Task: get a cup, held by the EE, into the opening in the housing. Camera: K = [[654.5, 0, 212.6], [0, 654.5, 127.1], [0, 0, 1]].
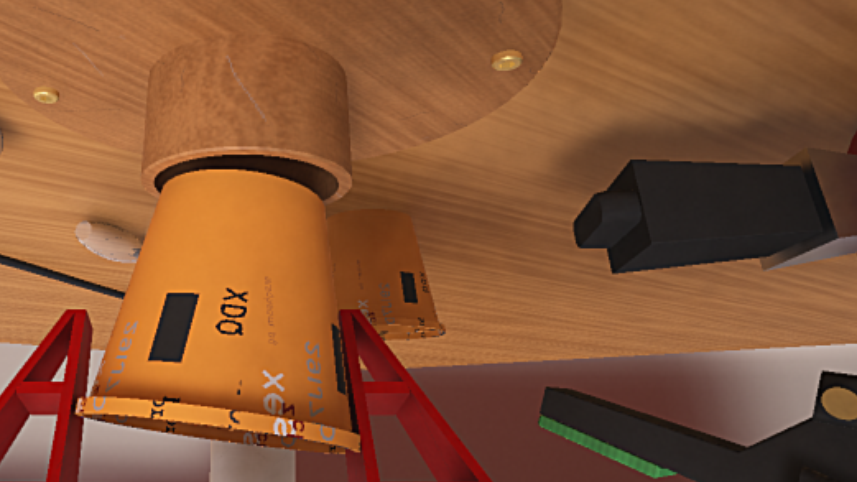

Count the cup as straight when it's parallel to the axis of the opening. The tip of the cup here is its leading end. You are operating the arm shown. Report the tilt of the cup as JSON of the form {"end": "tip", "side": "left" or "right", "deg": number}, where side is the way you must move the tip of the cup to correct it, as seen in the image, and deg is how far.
{"end": "tip", "side": "left", "deg": 5}

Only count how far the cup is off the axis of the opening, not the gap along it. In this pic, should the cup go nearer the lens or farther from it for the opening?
Nearer

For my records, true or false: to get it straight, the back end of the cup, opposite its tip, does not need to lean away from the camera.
False

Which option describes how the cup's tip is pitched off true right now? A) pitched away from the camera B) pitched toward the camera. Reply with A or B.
A
